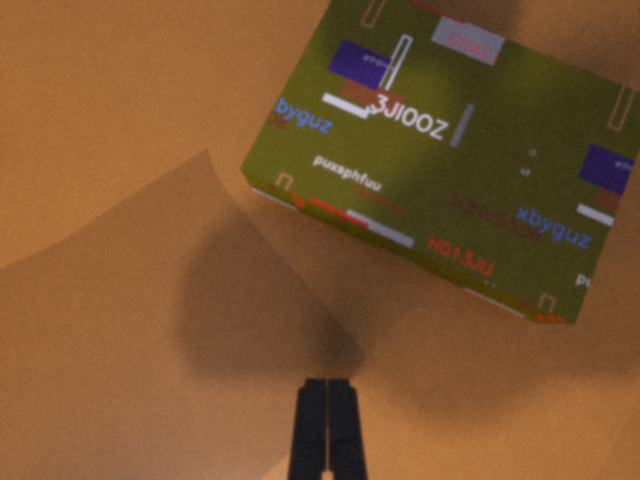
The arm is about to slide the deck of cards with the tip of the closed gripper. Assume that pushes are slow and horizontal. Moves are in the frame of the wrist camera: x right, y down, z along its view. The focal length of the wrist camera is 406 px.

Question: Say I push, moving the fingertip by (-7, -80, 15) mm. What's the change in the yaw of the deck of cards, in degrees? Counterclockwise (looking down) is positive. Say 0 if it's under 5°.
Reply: -32
